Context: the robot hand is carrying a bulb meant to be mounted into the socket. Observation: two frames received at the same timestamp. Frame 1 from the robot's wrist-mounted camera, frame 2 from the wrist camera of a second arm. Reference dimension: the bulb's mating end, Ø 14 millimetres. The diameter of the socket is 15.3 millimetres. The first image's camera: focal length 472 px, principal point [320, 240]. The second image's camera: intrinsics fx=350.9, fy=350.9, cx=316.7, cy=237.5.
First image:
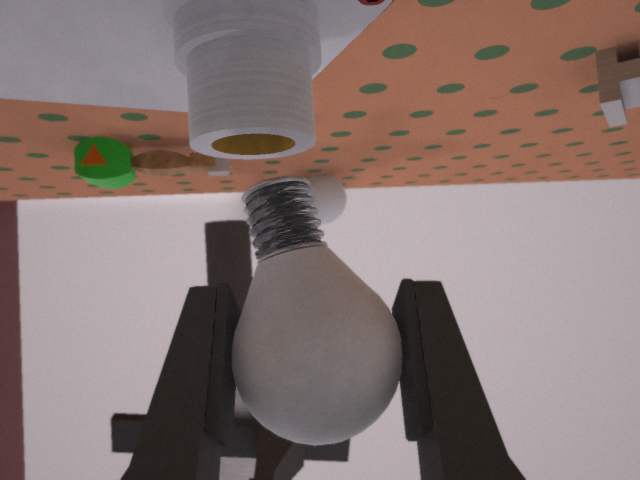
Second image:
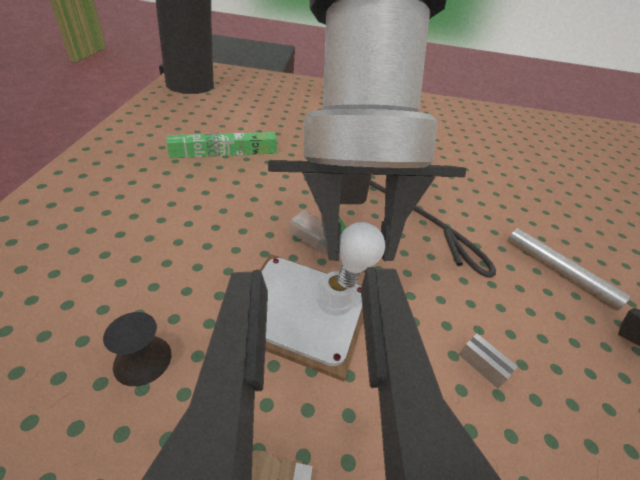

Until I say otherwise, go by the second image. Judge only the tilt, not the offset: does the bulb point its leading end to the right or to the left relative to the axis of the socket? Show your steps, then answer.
Leading end at [345, 281]
30 mm back along its center line: [360, 247]
If it were straight, that would be at [353, 251]
The difference has a component of 6.2 px to the right
At about 1.55 px/mm, that's 6.2 / 1.55 = 4.0 mm
Its tail end leans asin(4.0 / 30) = 8° that way, so its leading end points to the left
Answer: Left
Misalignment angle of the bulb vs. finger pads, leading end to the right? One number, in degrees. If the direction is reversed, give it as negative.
-13
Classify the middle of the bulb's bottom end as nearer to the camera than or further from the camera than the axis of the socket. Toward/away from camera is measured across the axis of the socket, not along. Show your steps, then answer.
The second image: leading end at [345, 281], socket at [338, 283]
The first image: leading end at [276, 189], socket at [253, 145]
Let g be the gap along the axis, d the offset away from the second image's camera, and s the offset to the right in the second image
s ≈ 4.6 mm
In the second image it looks 1.9 mm out along the axis: 0.66 g + 0.75 d - 0.01 s = 1.9
In the first image it looks 8.5 mm out along the axis: 0.97 g - 0.24 d + 0.05 s = 8.5
Solving: g = 7.5 mm, d = -4.0 mm
Answer: Nearer
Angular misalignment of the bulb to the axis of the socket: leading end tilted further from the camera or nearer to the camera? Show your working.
If it were straight, the bulb would be seen about 42° from end-on
It's seen about 55° from end-on
Its tail end leans 55 - 42 = 13° further from the camera, so its leading end points nearer to the camera
Answer: Nearer
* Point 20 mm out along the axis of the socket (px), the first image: [259, 254]
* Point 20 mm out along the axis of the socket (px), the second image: [343, 264]
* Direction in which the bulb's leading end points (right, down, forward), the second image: [-0.29, 0.82, 0.50]
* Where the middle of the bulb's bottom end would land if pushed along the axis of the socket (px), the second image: [343, 288]
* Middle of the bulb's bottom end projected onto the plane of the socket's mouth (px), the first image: [273, 151]
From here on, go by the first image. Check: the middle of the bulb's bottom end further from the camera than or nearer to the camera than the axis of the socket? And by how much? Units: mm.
Further, 4.9 mm
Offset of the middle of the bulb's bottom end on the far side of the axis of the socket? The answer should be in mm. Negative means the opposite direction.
4.9
